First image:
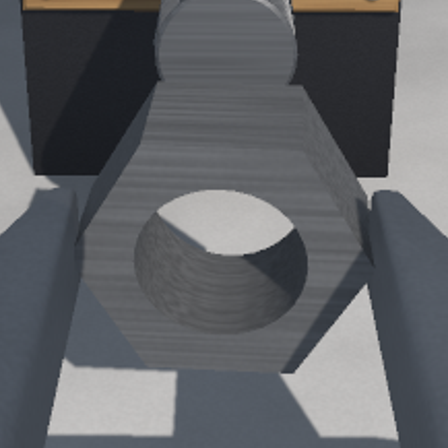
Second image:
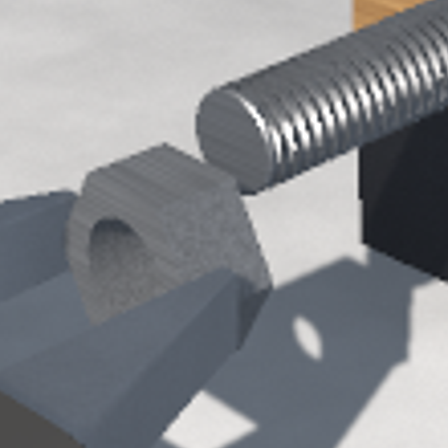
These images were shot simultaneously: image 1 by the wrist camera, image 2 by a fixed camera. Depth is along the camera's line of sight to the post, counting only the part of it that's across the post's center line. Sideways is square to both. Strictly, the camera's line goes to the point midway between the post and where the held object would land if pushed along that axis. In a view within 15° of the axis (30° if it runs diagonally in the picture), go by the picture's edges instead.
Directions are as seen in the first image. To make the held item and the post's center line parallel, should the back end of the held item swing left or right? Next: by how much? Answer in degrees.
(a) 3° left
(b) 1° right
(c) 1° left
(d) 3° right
d
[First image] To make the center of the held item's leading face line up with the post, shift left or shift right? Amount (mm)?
left, 0.4 mm
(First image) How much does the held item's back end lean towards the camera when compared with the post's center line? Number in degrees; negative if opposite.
0
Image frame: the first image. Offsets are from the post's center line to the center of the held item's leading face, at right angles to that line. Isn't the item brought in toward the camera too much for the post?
No
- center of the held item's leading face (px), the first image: [228, 190]
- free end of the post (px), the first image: [226, 56]
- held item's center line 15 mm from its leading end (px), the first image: [221, 255]
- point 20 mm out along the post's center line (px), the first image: [226, 126]
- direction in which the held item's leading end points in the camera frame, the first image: [0.06, -0.42, 0.91]
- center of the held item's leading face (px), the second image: [203, 244]
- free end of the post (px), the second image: [231, 143]
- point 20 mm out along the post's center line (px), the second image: [144, 180]
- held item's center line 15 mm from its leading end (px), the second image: [134, 273]
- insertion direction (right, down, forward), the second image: [0.75, -0.20, 0.64]
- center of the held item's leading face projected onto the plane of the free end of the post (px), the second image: [236, 229]
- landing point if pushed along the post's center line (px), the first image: [228, 161]
